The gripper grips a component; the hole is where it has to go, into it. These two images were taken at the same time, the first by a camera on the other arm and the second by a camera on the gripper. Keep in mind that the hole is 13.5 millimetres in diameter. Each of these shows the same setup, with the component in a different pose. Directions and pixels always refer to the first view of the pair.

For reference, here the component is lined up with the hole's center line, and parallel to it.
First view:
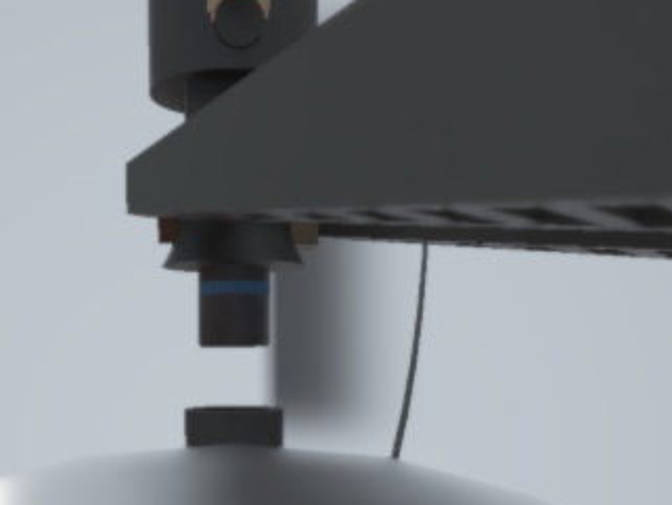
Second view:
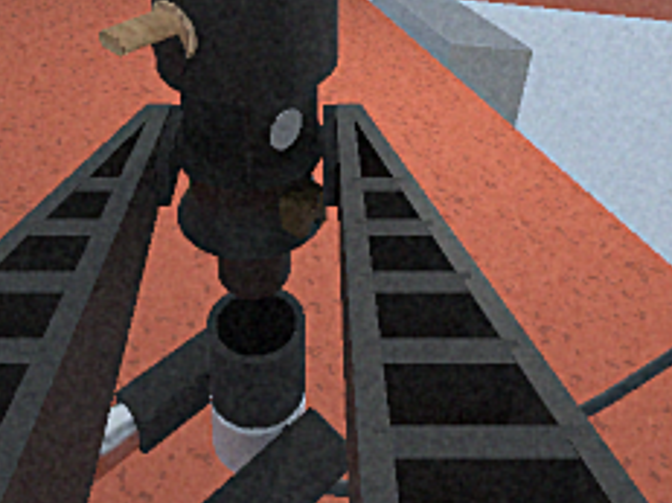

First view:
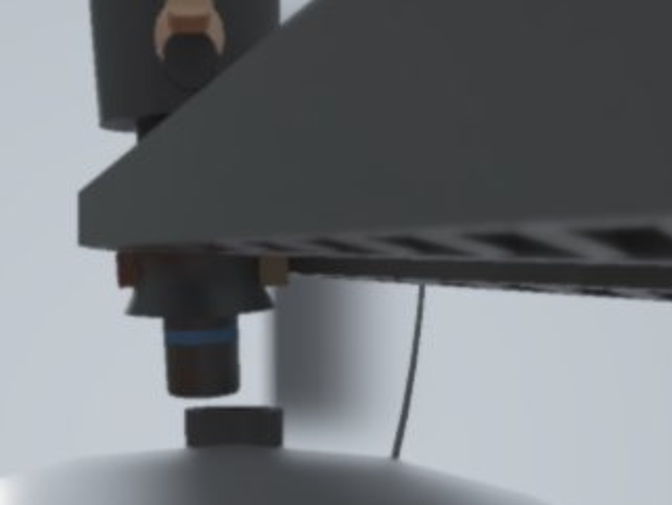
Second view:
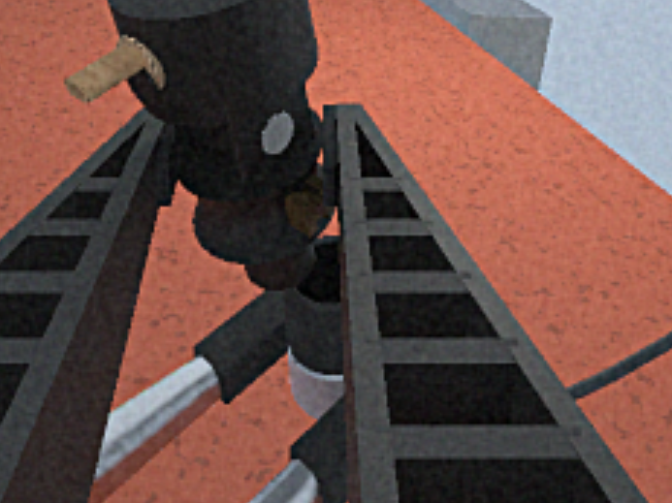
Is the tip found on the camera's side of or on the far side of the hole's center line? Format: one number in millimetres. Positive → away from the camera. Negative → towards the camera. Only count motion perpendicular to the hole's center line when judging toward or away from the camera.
-6.7

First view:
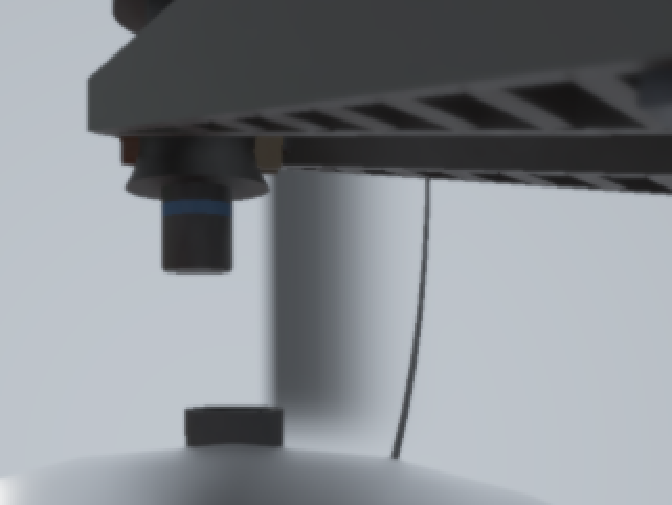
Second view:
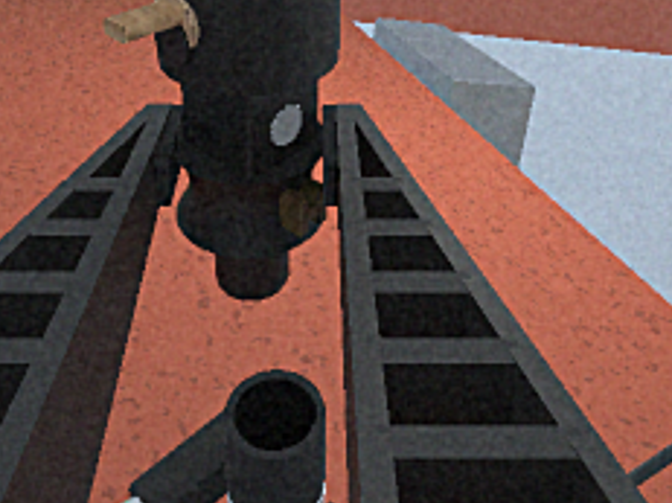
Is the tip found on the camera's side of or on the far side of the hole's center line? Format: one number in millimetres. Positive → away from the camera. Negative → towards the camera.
0.9
